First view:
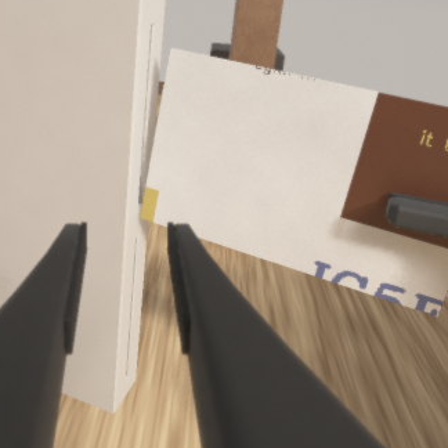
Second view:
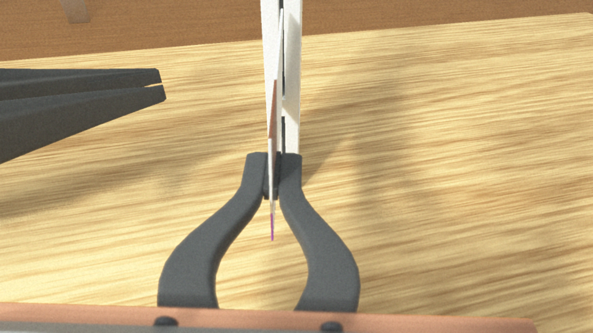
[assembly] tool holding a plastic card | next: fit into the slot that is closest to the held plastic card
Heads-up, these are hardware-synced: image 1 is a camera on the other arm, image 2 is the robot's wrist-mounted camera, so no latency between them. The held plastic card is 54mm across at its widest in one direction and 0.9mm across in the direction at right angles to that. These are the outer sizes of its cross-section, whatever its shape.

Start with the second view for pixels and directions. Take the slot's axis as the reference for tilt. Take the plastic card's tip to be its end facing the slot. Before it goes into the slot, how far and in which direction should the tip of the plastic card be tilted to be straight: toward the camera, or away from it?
5° away from the camera
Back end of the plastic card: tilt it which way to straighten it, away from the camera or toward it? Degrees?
Toward the camera, 5°
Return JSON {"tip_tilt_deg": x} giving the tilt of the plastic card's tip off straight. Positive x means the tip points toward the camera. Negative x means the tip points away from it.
{"tip_tilt_deg": 5}
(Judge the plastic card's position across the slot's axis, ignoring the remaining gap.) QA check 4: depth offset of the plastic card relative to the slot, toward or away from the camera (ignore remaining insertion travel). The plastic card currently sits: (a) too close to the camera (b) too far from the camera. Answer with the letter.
b
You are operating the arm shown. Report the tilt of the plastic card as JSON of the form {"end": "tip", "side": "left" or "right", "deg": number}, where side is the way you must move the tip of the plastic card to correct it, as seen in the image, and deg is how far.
{"end": "tip", "side": "right", "deg": 2}
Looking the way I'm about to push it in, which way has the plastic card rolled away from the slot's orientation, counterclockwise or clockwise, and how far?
Clockwise, 2°.
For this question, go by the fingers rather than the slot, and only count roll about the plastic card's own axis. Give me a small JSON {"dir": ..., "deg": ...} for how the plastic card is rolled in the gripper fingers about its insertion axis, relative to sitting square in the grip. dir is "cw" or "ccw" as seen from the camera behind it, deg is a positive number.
{"dir": "cw", "deg": 2}
